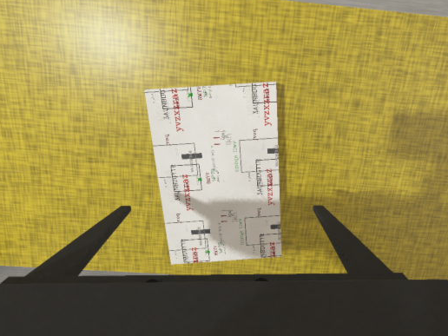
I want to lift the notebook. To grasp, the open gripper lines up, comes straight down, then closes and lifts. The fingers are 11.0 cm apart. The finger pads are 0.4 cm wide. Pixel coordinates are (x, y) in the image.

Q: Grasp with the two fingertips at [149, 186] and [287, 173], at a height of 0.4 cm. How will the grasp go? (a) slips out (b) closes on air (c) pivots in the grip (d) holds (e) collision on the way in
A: d
